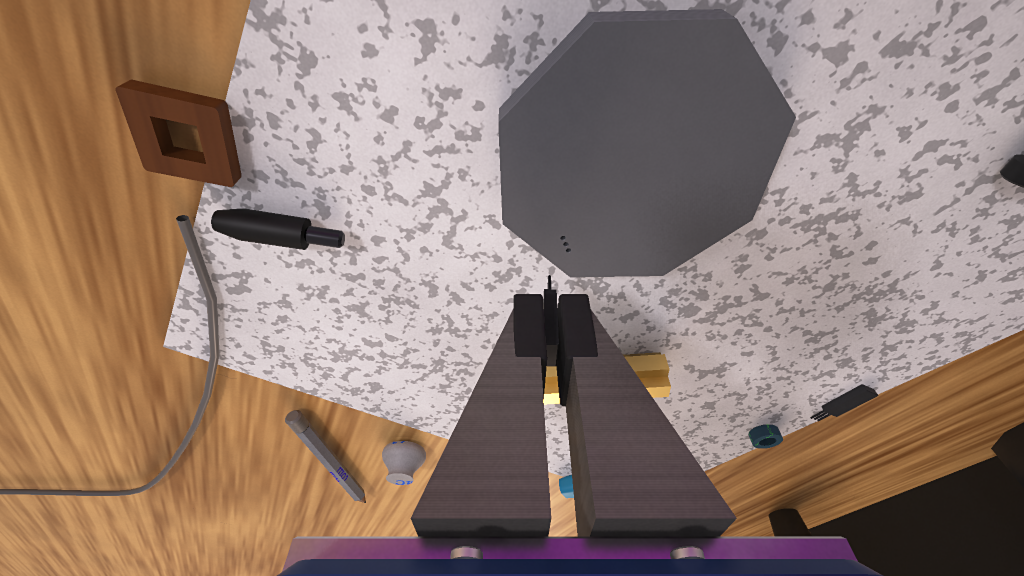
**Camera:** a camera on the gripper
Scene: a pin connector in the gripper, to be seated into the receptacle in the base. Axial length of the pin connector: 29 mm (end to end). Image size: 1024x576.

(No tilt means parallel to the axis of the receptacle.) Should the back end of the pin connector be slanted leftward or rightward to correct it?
It should be slanted rightward.
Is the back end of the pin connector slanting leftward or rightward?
It slants leftward.
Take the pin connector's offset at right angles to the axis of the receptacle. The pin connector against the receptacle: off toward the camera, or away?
away
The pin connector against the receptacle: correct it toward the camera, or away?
toward the camera
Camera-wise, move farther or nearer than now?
Nearer
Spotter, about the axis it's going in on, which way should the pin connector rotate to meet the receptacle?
Counterclockwise
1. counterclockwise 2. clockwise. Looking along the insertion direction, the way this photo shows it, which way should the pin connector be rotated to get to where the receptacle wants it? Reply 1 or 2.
1
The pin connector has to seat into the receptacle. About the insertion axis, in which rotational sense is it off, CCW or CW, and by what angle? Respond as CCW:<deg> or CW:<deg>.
CW:24
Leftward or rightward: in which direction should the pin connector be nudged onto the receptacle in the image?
Rightward
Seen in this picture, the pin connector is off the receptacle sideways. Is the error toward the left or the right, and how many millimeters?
Toward the left, 6.4 mm
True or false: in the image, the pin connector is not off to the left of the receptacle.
False
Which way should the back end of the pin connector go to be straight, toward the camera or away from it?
Away from the camera, by 3°.
